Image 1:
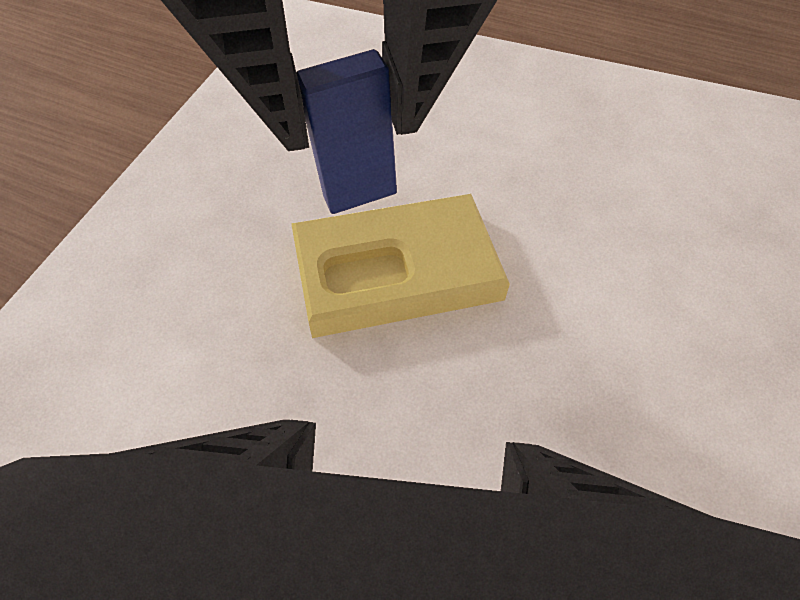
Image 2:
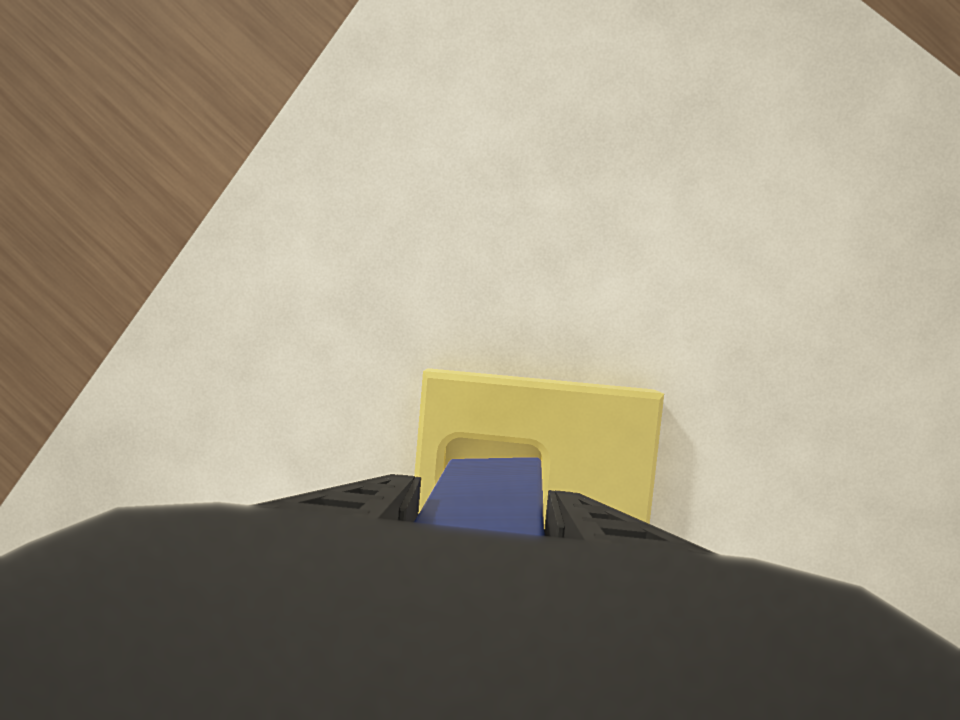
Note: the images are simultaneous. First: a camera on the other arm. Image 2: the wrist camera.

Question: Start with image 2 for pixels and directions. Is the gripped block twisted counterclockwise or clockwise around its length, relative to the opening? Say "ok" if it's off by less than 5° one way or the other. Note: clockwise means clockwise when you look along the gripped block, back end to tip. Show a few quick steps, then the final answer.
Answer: Across its tip, its midline runs from (453, 477) to (538, 475)
Matched to the opening, that would run from (453, 471) to (537, 481)
So it's rolled about 8° counterclockwise
=> counterclockwise
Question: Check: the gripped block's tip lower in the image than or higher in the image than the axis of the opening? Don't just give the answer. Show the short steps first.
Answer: Tip at (495, 476), opening at (492, 470)
Gap along the axis ≈ 26.8 mm
Pushed straight in, it lands at (496, 449)
Its miss has a component of 20.9 px up in the image
Scale that way ≈ 3.55 px/mm
Offset = 20.9 / 3.55 = 5.9 mm
=> higher
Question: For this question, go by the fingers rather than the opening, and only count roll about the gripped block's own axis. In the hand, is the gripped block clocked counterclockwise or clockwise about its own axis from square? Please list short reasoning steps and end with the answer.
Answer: Across its tip, its midline runs from (453, 477) to (538, 475)
Square in the fingers, that would run from (453, 471) to (537, 481)
So it's rolled about 8° counterclockwise
=> counterclockwise
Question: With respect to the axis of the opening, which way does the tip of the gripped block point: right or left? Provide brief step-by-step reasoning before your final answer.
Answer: Tip at (495, 476)
20 mm back along its center line: (487, 508)
If it were straight, that would be at (494, 506)
The difference has a component of 7.2 px left
At about 5.27 px/mm, that's 7.2 / 5.27 = 1.4 mm
Its back end leans asin(1.4 / 20) = 4° that way, so its tip points right
=> right
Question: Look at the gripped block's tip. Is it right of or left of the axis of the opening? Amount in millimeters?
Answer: right, 1.1 mm
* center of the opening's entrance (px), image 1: (365, 265)
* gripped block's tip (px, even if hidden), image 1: (360, 195)
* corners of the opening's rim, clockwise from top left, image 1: (320, 254), (400, 240), (411, 276), (328, 292)
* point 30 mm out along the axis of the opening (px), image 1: (361, 202)
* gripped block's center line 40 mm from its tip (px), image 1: (343, 81)
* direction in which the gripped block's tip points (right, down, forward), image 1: [0.04, 0.52, 0.85]
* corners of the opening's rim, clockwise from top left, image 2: (445, 437), (544, 447), (539, 503), (440, 492)
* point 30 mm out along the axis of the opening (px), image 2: (490, 506)
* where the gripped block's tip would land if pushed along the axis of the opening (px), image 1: (363, 251)
